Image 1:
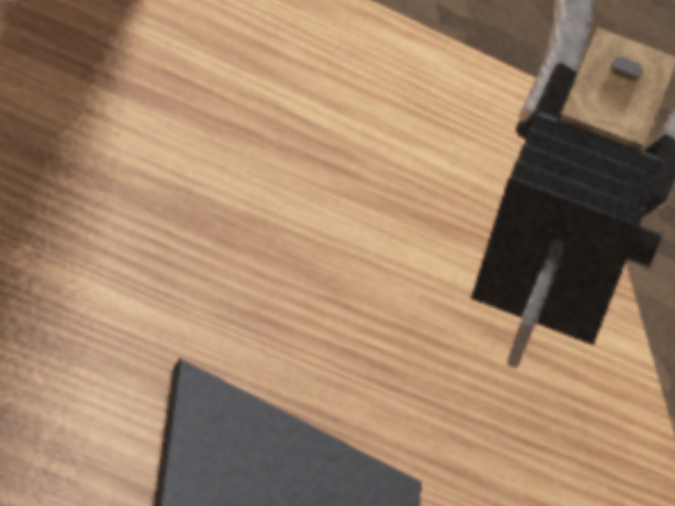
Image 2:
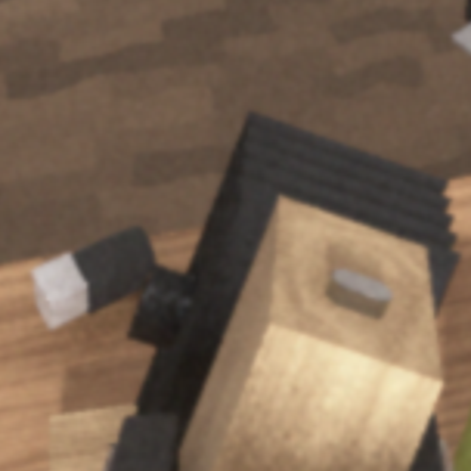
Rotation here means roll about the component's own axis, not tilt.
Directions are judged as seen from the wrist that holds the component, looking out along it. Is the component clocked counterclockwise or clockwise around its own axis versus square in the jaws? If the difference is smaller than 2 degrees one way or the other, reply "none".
Clockwise
